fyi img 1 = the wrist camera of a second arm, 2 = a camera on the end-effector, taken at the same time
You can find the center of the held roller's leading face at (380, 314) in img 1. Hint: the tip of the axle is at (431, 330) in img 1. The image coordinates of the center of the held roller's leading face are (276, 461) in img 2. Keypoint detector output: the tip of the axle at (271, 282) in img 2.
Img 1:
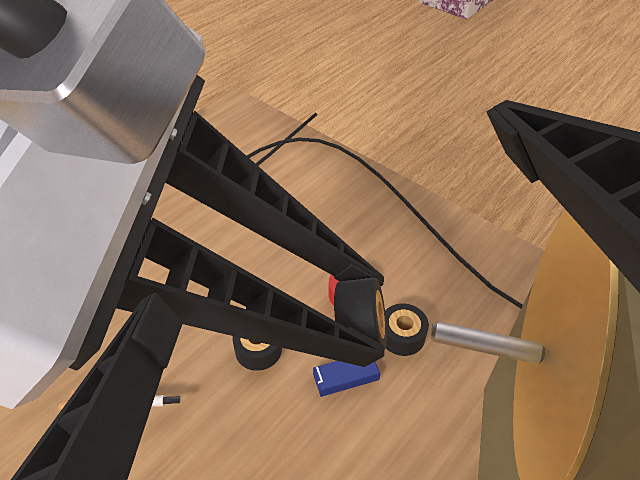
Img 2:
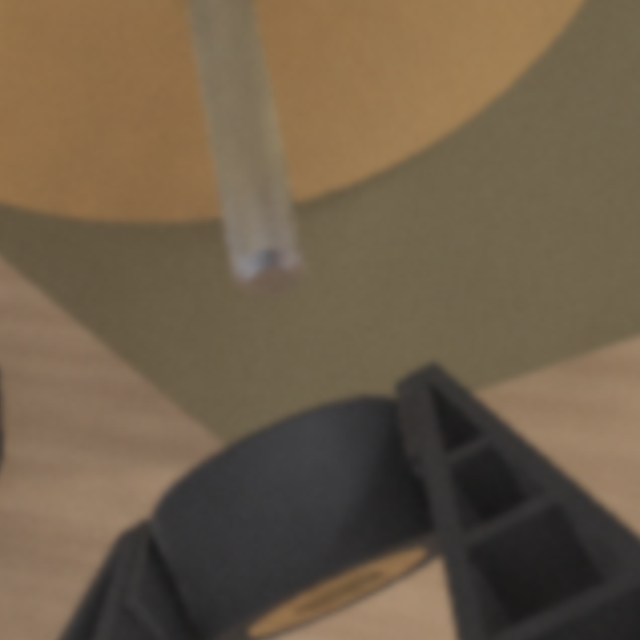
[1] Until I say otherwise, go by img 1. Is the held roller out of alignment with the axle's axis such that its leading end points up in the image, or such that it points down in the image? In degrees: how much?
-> 17° up

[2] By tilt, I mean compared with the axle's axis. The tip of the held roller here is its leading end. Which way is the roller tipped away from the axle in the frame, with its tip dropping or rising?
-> rising

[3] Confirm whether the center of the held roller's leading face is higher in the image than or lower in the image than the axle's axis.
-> Higher

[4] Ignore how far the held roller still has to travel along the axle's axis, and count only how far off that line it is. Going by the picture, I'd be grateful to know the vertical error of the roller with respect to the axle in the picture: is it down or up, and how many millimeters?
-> Up, 2.2 mm

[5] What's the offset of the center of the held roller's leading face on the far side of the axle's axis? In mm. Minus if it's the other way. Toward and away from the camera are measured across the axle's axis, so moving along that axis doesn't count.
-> 3.3

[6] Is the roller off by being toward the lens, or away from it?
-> Away from the lens, 3.3 mm.

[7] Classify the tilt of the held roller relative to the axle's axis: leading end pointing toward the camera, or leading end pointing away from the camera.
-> Toward

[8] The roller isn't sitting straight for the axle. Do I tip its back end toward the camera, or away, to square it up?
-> Toward
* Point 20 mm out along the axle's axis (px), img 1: (384, 320)
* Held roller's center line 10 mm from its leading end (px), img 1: (357, 316)
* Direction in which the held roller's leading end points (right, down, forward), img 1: [0.96, -0.13, -0.23]
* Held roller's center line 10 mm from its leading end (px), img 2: (313, 540)
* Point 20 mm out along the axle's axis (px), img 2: (298, 431)
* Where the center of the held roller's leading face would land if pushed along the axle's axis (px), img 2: (248, 298)
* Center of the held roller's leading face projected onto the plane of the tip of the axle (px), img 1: (432, 325)
